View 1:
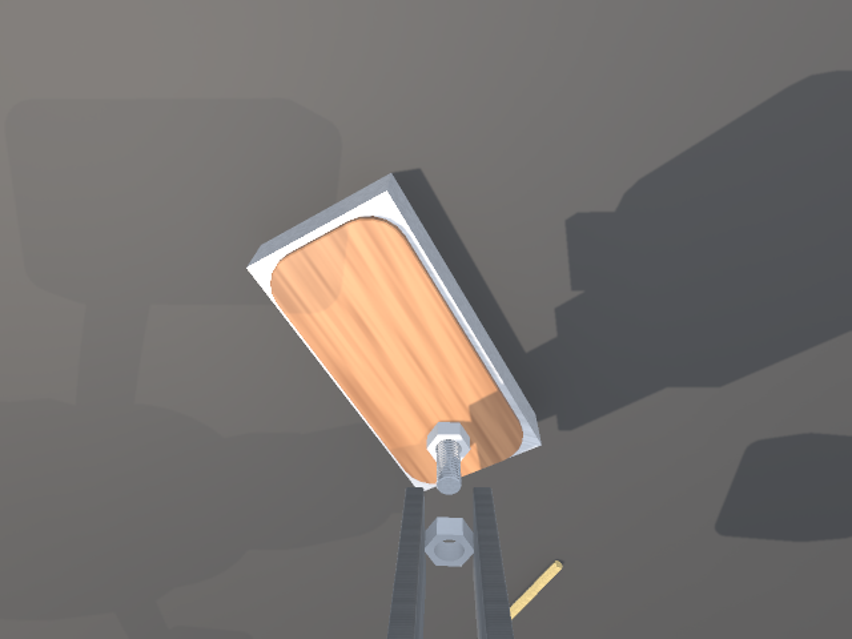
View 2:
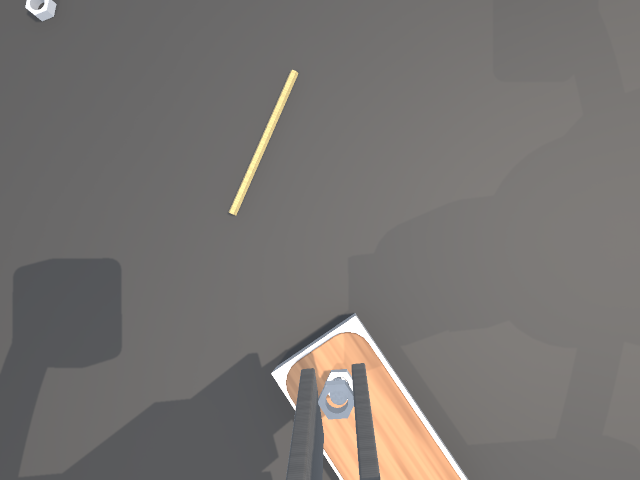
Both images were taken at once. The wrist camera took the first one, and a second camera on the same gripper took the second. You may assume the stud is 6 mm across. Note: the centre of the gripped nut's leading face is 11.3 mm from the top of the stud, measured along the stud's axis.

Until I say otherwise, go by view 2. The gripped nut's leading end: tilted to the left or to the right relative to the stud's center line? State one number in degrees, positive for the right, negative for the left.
0

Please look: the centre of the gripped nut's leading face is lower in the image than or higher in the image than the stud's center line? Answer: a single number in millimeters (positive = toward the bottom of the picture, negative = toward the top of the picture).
-2.7

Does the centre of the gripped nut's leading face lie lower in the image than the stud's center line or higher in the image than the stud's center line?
Higher

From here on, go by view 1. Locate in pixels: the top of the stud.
[448, 486]

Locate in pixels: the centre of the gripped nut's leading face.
[449, 532]

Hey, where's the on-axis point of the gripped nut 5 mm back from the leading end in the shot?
[449, 550]

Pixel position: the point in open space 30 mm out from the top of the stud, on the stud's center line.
[449, 599]

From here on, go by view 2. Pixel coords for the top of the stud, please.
[338, 395]

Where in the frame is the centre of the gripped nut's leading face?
[337, 396]

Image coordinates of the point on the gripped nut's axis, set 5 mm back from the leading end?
[336, 401]

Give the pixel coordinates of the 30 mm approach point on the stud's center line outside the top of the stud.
[336, 426]

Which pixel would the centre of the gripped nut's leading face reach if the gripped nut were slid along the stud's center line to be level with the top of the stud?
[338, 387]

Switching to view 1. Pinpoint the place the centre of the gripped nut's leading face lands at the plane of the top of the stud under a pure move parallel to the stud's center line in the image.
[448, 494]
